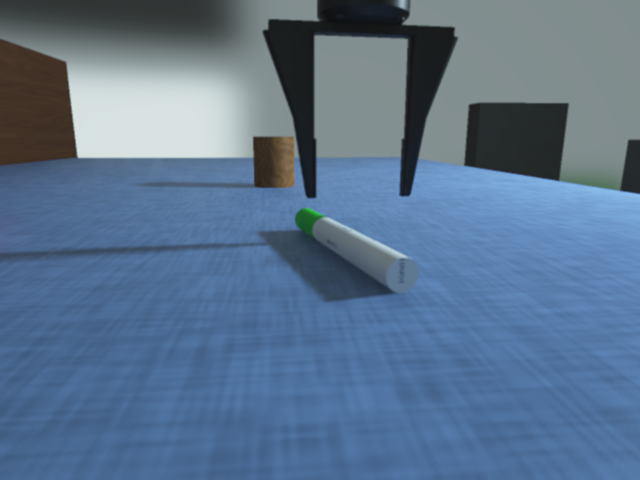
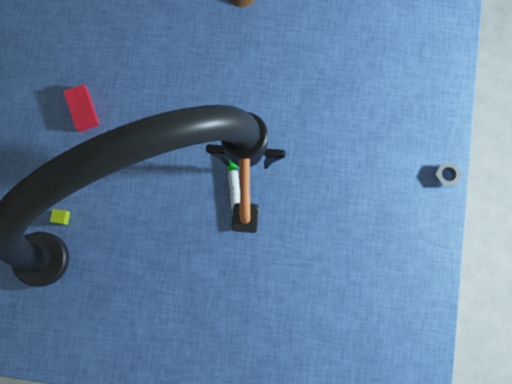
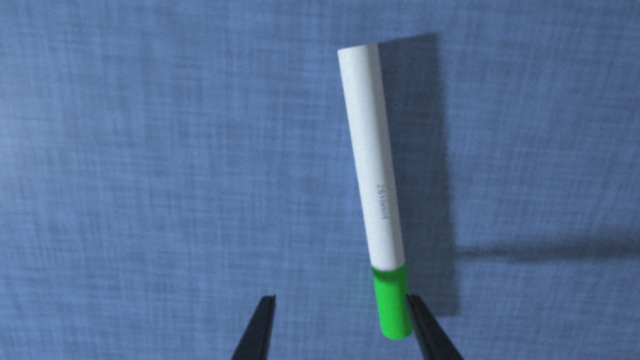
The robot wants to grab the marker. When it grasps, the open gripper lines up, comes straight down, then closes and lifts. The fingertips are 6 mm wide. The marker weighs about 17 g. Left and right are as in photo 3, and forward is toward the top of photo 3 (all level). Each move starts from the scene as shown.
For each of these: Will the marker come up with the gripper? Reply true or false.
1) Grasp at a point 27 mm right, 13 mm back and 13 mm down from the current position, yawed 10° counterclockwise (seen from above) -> false
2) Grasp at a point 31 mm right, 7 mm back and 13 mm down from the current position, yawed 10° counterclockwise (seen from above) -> false
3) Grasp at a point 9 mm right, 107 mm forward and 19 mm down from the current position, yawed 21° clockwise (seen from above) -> false
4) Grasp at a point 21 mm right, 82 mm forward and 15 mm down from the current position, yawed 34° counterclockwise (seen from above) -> false
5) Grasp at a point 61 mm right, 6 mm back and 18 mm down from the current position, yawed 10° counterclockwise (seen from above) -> false
